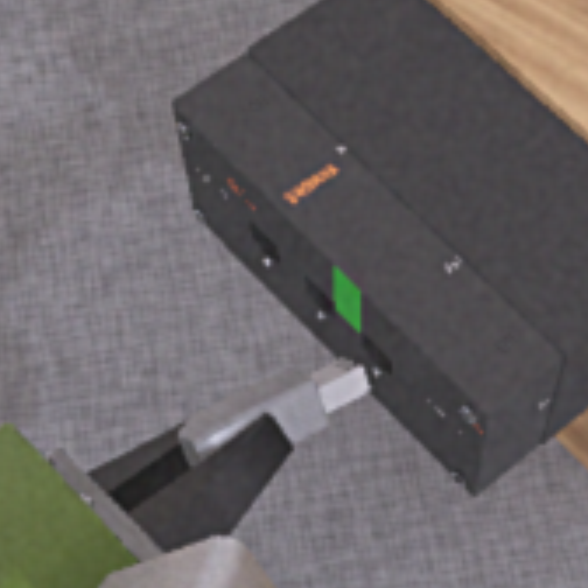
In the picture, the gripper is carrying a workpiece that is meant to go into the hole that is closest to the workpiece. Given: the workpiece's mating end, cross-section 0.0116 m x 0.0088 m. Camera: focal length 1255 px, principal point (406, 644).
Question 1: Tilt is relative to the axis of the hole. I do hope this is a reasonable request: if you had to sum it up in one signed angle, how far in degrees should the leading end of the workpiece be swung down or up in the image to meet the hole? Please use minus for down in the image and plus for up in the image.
+10°
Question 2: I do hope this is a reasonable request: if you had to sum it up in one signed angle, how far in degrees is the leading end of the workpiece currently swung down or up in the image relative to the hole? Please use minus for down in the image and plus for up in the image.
-10°
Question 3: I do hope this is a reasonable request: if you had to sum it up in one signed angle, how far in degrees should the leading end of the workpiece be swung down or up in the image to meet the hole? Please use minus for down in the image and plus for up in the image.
+10°
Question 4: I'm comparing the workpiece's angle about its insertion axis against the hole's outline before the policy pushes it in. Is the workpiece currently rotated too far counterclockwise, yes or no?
Yes.
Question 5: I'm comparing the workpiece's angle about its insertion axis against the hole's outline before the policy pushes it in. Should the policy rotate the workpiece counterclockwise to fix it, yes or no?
No.
